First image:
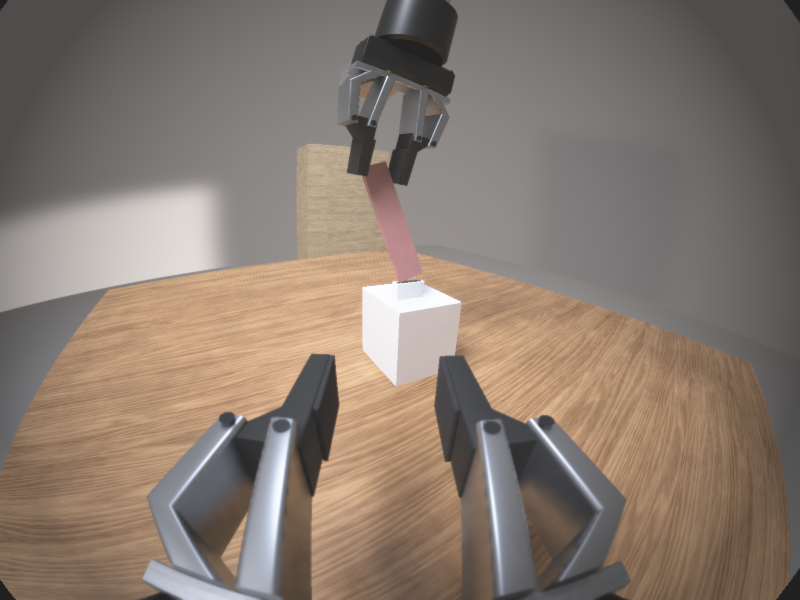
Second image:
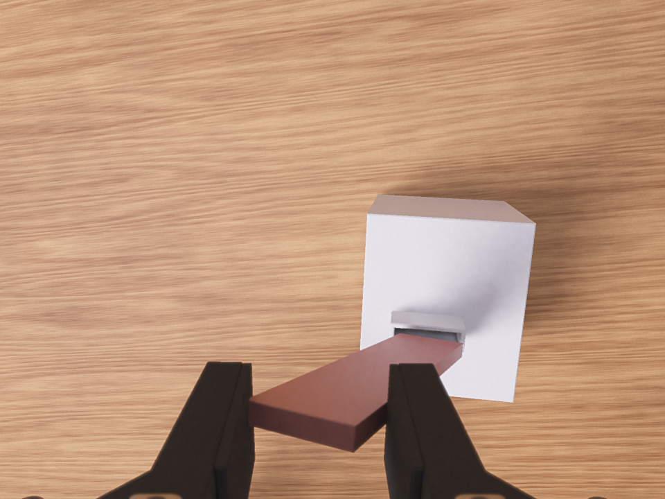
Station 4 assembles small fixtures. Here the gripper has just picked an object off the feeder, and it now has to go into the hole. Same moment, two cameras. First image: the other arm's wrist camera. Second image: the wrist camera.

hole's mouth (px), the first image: [408, 281]
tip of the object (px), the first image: [410, 277]
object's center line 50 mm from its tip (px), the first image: [391, 220]
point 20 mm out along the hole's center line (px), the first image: [409, 258]
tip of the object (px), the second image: [430, 344]
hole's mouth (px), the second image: [426, 338]
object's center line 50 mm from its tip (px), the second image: [383, 372]
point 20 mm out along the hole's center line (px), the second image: [428, 361]
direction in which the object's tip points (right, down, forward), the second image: [0.41, 0.01, 0.91]
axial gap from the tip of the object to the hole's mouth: 3.8 mm
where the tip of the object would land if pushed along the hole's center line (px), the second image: [430, 340]
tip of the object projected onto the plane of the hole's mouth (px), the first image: [410, 281]

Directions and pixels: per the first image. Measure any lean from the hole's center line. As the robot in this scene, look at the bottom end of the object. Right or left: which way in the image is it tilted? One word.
right

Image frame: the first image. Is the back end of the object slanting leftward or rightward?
It slants leftward.

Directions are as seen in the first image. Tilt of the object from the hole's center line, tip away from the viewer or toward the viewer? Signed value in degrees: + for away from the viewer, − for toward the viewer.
-1

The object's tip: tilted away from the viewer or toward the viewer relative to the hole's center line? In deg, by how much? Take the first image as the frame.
toward, 1 degree

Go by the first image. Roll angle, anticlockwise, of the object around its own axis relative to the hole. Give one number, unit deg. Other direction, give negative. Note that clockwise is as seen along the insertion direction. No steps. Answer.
+1

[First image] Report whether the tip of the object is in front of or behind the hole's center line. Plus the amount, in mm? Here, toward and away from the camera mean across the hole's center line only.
in front, 0.1 mm

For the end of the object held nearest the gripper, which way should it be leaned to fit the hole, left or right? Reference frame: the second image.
right

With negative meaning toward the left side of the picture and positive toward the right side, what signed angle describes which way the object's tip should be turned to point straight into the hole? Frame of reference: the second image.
-15°
